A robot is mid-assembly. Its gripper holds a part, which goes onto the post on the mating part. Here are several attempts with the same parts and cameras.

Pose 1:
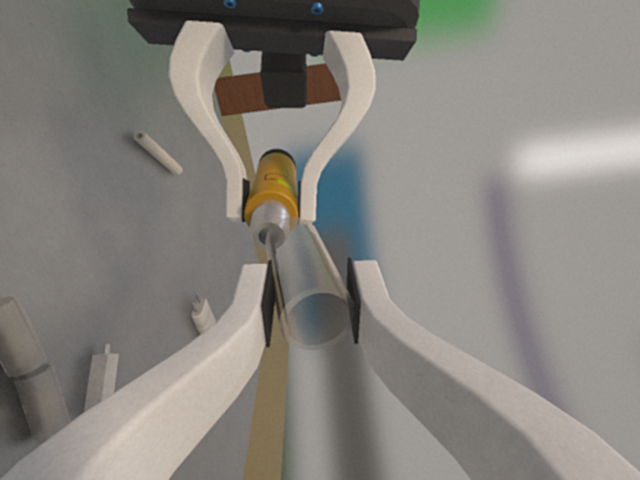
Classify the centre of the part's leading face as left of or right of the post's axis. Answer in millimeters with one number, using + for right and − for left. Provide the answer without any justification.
8.9
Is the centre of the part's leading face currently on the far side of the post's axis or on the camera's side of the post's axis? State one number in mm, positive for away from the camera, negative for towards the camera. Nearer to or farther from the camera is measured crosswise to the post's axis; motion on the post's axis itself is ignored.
-1.8
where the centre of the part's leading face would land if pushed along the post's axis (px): (292, 234)
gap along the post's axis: 5.7 mm

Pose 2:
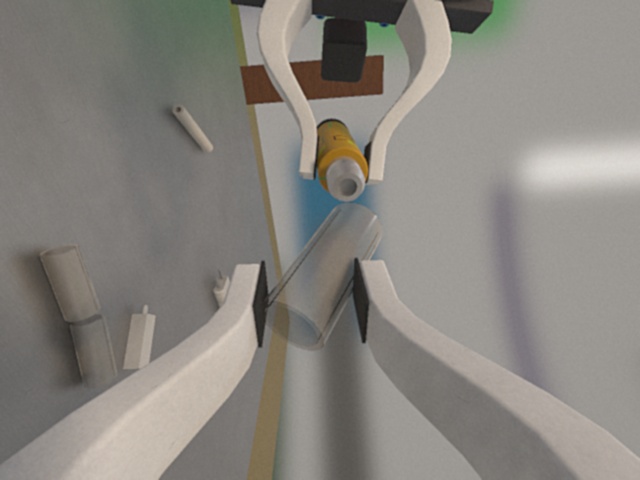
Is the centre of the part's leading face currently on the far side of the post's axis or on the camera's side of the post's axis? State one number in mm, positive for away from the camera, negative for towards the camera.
5.0
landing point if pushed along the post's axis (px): (348, 199)
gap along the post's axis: 24.2 mm

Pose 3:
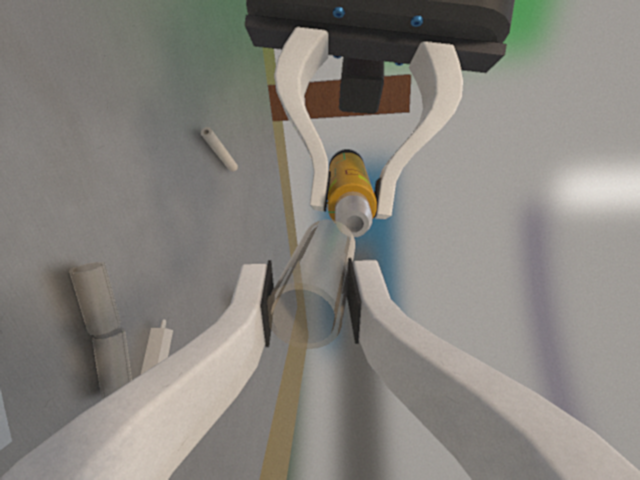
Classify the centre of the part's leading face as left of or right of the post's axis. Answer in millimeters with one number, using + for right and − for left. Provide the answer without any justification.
-10.6
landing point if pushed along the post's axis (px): (329, 224)
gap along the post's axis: 17.4 mm

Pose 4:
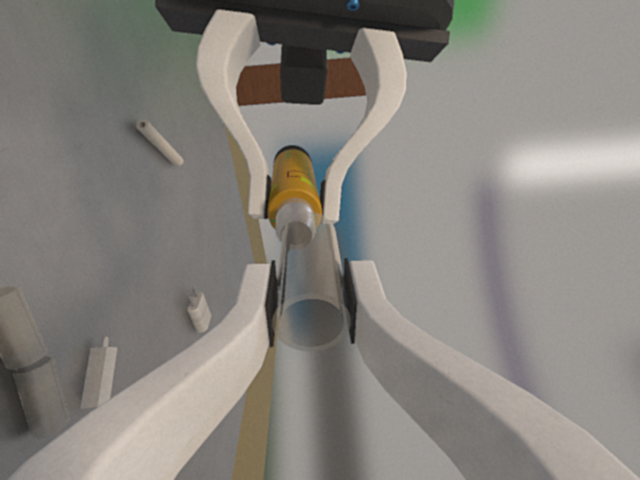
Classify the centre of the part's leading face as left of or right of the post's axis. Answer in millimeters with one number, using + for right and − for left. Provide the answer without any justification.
4.9
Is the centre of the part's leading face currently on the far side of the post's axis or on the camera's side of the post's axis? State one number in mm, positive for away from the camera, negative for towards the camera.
-1.0
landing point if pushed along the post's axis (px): (308, 232)
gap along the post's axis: 2.5 mm

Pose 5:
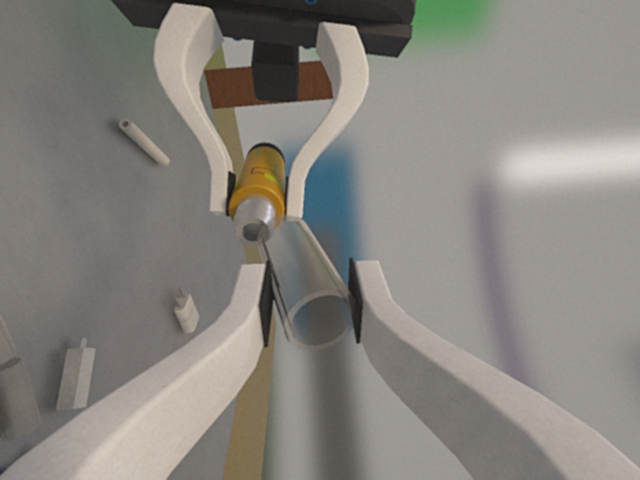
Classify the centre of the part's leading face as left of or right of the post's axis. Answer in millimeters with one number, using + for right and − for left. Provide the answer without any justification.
11.6
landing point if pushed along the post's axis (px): (284, 234)
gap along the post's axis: 3.5 mm

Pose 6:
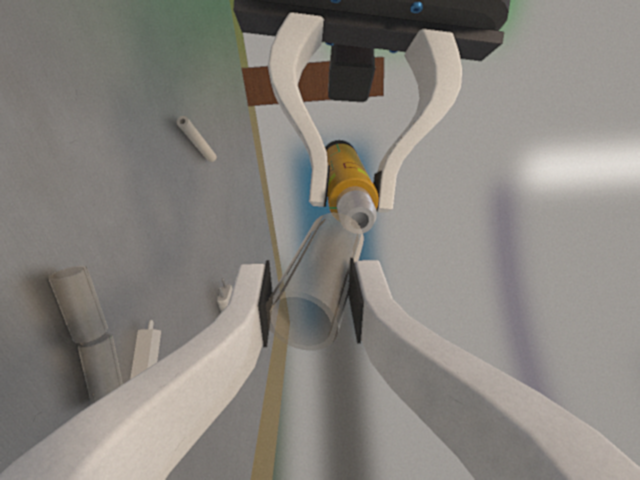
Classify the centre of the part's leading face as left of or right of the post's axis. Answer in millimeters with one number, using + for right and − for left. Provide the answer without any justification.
-10.1
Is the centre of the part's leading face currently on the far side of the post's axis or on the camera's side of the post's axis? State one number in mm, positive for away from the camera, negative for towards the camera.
-3.8
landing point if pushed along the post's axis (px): (333, 219)
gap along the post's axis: 14.7 mm

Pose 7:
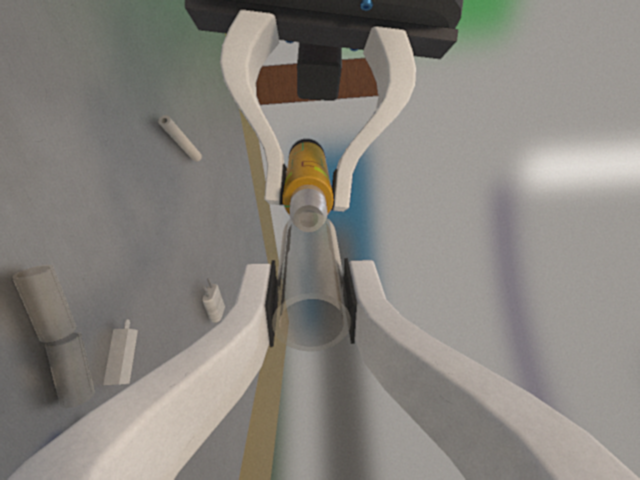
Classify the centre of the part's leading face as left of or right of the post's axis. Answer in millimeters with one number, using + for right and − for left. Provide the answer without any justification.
0.0
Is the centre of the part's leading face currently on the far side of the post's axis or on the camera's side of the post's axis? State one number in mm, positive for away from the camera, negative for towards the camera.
0.0
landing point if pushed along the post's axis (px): (308, 218)
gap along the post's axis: 14.2 mm

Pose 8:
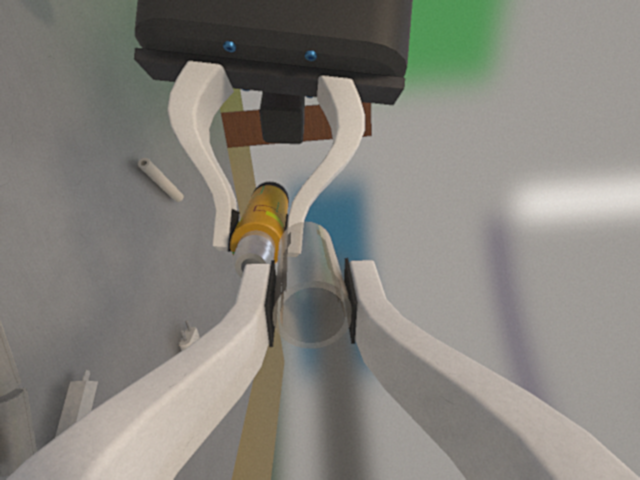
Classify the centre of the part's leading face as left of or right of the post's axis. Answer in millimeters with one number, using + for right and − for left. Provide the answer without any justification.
19.4
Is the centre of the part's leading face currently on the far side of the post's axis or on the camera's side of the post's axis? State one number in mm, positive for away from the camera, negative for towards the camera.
-12.6
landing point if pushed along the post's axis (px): (305, 244)
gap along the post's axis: 1.3 mm
